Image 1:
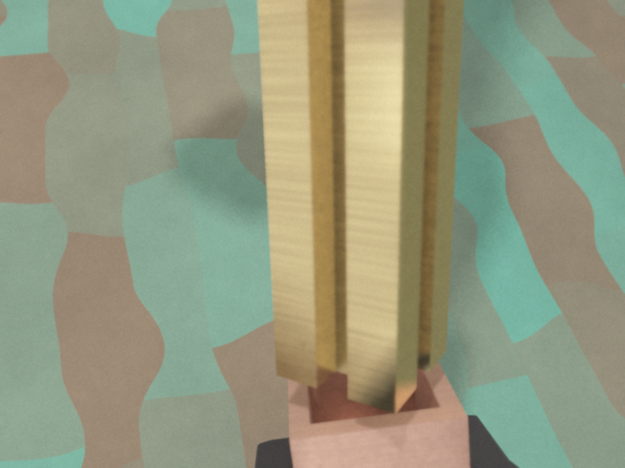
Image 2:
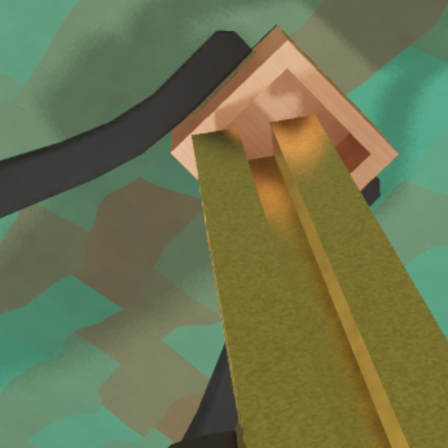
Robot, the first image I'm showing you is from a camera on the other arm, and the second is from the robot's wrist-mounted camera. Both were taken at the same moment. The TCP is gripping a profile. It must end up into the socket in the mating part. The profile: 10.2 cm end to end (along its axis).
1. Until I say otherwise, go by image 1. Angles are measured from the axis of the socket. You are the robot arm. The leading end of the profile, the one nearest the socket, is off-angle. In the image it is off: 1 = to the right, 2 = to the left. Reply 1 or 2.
2
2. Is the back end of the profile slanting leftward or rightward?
It slants rightward.
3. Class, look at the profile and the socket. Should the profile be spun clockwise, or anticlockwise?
anticlockwise
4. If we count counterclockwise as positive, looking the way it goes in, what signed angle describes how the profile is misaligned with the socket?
-36°
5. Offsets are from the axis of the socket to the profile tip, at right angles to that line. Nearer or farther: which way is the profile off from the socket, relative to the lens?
Nearer
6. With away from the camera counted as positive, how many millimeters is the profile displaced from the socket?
-5.5 mm
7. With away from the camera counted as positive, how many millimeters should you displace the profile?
5.5 mm
